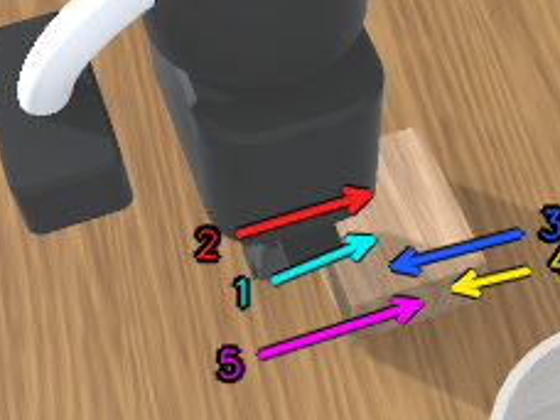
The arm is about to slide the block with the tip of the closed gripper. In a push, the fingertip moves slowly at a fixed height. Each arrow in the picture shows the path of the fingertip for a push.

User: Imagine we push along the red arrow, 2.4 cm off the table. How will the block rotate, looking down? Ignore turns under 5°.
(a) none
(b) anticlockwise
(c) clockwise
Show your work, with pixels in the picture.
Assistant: The push goes from (239, 233) to (367, 194).
In the picture, it goes mostly right.
The center of mass is at (385, 232). Projected to the push's height, it's at (386, 220).
The push's line passes above the center of mass.
Pushing right, above the center of mass, turns it clockwise.
Answer: c
